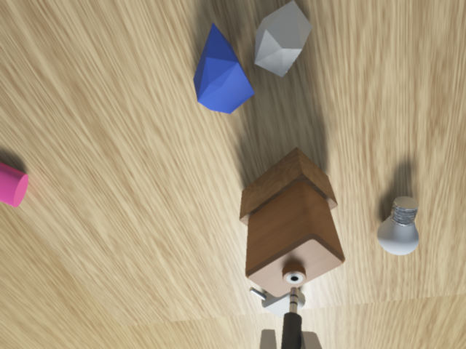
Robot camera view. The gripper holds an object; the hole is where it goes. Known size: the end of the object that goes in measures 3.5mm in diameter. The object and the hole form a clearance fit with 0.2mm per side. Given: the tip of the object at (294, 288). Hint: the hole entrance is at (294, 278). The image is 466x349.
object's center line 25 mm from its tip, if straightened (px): (300, 345)
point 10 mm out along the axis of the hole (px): (296, 298)
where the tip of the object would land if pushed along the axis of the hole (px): (293, 282)
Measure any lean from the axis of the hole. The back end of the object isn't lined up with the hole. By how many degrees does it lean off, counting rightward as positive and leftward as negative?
-8°
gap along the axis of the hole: 3 mm
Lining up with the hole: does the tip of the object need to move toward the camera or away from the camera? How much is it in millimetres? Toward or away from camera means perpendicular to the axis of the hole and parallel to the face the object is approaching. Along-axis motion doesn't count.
toward, 3 mm
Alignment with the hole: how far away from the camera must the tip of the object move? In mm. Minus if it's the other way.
-3
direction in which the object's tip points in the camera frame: [0.23, -0.55, 0.81]
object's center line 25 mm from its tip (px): (291, 344)
